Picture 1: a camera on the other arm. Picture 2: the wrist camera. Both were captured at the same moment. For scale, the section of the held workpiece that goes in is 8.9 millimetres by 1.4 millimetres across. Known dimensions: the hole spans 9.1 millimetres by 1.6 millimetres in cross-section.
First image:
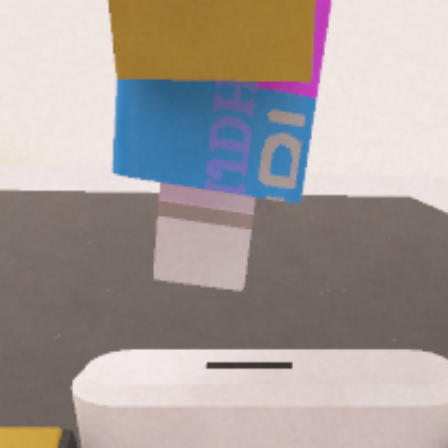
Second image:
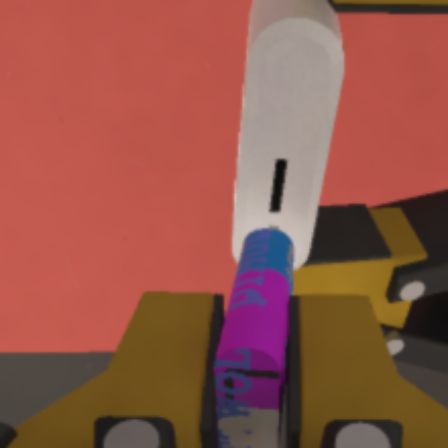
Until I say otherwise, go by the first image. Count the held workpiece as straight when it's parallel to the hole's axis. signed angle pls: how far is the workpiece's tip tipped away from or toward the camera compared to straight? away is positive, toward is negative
-5°
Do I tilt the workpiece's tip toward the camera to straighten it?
No.
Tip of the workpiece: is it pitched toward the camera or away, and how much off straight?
Toward, 5°
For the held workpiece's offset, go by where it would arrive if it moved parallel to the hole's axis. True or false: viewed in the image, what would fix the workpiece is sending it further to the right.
True
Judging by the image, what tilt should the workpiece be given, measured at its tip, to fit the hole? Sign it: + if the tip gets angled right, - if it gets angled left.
10°
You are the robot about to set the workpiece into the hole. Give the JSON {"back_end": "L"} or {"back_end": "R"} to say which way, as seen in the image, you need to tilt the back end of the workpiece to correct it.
{"back_end": "L"}
